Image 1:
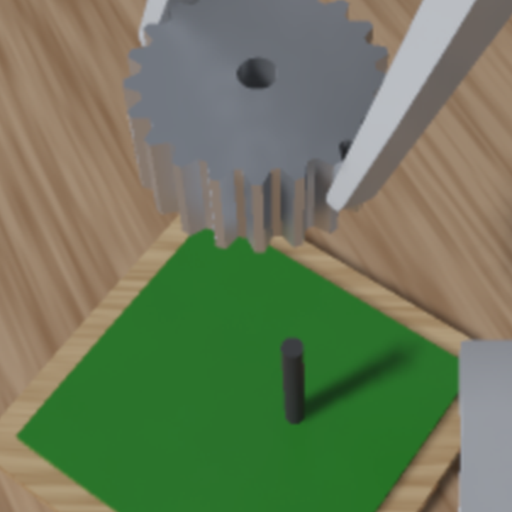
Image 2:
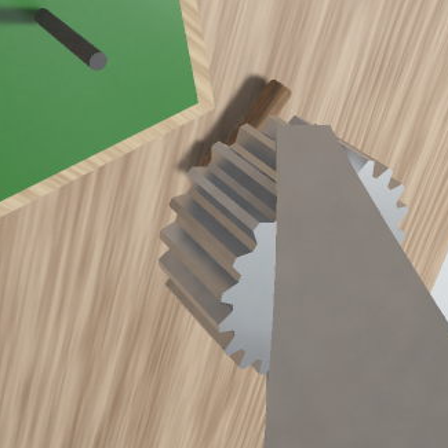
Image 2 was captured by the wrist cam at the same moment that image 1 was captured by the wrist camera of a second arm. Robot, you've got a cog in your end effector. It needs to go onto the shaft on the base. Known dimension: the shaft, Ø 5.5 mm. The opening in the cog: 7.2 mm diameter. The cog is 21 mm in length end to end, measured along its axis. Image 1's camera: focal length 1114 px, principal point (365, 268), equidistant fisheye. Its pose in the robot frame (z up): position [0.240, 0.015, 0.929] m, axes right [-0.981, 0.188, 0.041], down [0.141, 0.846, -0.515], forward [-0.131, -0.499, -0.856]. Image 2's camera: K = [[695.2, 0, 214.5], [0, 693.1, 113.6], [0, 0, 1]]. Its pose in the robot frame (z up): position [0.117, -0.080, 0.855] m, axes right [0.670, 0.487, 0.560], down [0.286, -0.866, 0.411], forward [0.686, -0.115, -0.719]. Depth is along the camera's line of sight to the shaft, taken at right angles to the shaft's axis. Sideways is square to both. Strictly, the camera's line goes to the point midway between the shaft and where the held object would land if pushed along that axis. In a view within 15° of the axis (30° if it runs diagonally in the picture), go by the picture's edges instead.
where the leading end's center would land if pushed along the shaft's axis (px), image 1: (271, 329)
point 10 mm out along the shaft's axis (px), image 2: (114, 74)
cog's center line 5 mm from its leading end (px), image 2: (269, 228)
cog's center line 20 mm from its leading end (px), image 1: (257, 76)
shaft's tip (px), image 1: (292, 347)
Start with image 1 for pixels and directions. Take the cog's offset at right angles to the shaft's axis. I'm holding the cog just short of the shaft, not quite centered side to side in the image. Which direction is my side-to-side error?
Leftward.
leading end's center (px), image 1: (259, 145)
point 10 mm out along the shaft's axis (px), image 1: (291, 327)
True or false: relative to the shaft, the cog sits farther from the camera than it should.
True
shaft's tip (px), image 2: (98, 61)
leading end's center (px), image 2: (254, 216)
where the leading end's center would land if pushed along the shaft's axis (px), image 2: (100, 83)
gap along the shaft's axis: 72.9 mm
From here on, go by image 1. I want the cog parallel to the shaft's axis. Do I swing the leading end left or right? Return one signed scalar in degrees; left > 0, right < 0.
-1.0
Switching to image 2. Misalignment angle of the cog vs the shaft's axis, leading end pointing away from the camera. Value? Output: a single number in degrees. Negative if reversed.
1.1
